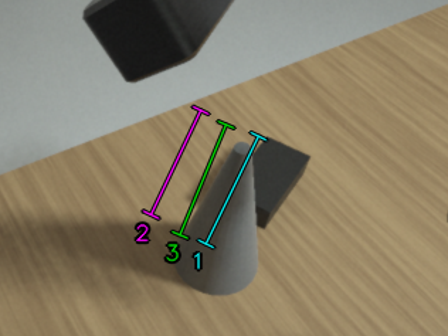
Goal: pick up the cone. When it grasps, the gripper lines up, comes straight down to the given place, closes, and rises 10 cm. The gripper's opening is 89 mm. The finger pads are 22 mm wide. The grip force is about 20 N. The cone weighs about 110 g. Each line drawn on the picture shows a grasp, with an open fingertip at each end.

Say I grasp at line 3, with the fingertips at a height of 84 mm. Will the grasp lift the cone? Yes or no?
No
